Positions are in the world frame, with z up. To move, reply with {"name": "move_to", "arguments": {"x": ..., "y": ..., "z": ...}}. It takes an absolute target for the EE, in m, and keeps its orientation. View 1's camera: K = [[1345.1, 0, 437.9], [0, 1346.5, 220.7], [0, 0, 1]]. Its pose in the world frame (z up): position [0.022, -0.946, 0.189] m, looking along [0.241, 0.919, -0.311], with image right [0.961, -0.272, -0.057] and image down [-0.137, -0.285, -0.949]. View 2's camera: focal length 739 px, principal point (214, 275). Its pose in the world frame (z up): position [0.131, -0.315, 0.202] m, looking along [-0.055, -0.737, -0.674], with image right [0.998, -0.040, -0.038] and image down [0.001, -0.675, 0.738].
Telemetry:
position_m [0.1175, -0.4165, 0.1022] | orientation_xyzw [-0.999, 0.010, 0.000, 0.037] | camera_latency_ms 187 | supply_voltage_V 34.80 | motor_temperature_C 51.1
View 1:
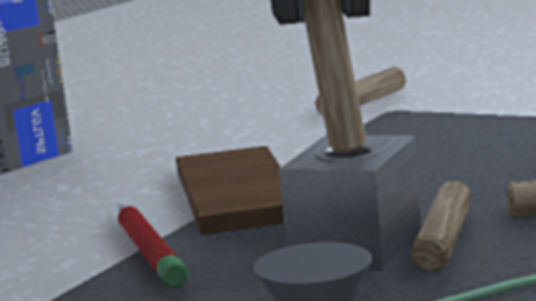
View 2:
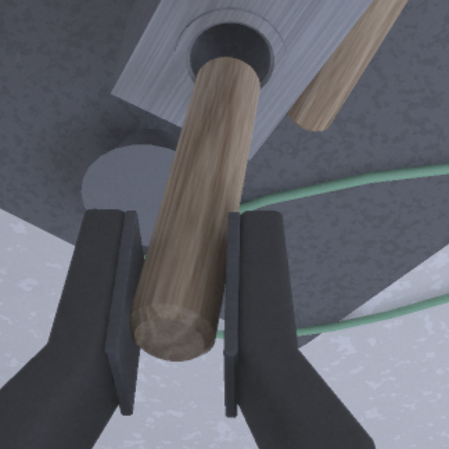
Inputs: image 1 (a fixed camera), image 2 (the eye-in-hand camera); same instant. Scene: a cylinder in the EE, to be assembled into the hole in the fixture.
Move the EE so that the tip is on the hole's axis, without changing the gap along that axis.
{"name": "move_to", "arguments": {"x": 0.1179, "y": -0.4127, "z": 0.1022}}
